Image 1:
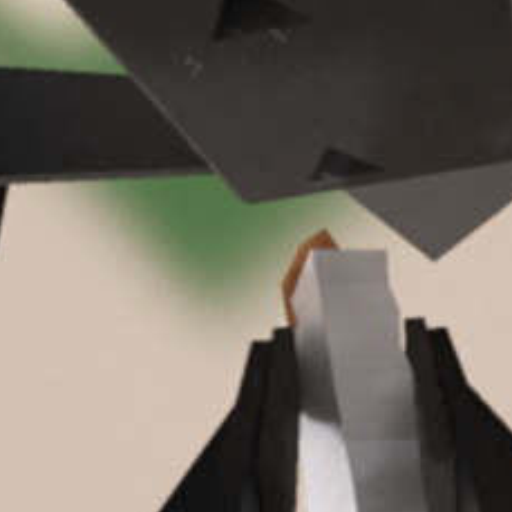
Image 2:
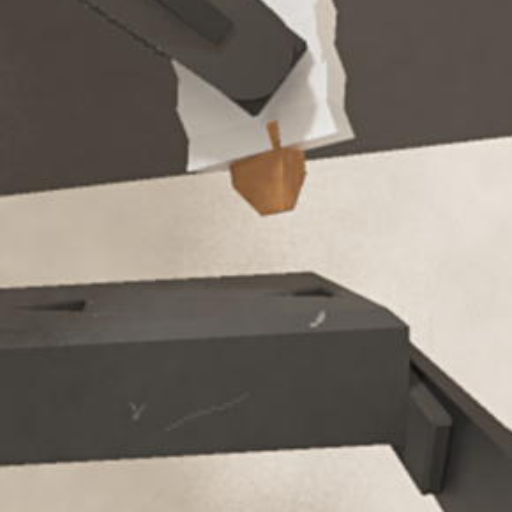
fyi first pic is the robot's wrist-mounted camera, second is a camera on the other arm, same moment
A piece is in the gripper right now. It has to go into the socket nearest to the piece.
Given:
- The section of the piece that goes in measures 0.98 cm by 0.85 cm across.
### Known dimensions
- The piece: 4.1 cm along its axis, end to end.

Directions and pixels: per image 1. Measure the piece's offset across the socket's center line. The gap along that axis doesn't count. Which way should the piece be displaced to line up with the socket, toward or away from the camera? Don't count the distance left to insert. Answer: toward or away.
away
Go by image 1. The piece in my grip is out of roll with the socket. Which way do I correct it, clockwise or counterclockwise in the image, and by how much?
Counterclockwise, by 29°.
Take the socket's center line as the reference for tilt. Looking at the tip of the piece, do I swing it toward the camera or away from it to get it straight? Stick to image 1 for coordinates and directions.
Toward
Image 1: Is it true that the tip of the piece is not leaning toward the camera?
Yes
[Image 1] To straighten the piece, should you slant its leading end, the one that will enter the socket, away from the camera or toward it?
toward
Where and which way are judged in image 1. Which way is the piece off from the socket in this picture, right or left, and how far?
Left, 3.1 mm
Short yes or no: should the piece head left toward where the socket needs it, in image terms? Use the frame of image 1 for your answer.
No
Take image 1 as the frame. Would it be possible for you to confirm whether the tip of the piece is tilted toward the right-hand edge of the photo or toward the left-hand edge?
It is tilted toward the left-hand edge.
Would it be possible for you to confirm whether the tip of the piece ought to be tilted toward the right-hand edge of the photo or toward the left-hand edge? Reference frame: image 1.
It ought to be tilted toward the right-hand edge.
